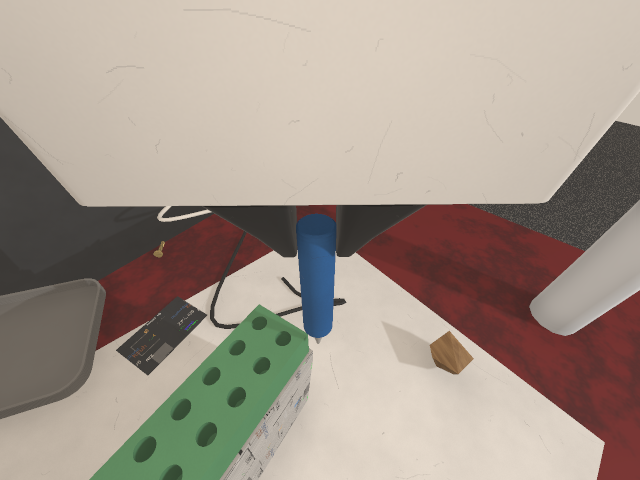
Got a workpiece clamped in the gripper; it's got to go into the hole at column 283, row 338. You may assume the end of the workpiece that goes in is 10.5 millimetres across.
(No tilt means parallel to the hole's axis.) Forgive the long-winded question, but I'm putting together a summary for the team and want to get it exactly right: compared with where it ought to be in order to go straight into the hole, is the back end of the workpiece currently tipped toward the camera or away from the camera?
Away
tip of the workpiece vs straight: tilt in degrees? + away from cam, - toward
-1.8°
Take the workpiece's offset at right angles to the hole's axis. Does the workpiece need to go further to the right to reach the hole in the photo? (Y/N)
N
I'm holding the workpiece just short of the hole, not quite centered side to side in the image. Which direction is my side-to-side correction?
Leftward.
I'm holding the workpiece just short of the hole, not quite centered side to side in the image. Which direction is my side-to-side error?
Rightward.
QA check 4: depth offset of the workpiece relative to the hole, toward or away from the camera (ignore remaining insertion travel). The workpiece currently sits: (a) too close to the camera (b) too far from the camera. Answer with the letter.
a
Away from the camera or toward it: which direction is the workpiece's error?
Toward the camera.
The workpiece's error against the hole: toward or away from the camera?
Toward
